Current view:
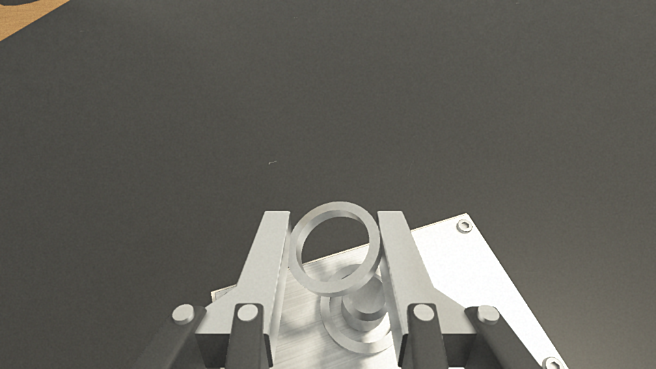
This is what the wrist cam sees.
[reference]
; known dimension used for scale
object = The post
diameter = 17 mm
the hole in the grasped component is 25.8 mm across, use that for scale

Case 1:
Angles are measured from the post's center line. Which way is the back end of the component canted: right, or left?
It's canted left.
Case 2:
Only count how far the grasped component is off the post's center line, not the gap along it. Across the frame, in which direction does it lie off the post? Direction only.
left
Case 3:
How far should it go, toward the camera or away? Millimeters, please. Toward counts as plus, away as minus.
+10.8 mm
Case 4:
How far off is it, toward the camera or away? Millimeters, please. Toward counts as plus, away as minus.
-10.8 mm
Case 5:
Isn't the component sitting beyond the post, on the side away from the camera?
Yes
